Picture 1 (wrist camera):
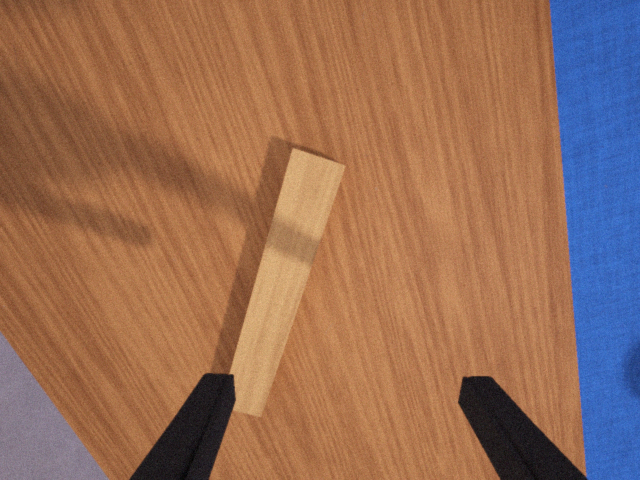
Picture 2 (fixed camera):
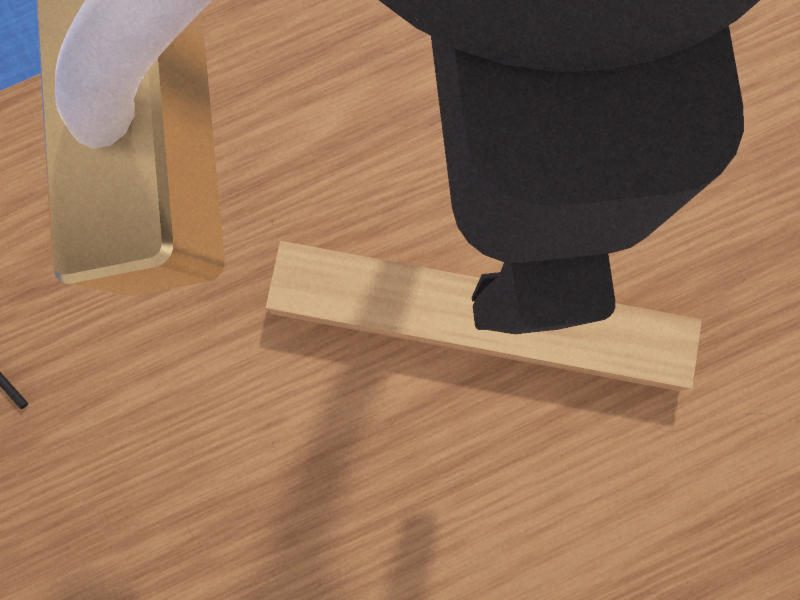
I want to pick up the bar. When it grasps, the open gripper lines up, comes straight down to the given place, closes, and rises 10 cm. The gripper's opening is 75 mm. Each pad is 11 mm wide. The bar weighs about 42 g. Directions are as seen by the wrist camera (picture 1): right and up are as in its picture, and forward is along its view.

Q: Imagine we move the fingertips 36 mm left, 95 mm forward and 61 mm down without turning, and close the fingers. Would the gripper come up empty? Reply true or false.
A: true

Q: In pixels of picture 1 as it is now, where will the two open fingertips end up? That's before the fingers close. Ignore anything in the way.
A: [223, 406] and [336, 407]
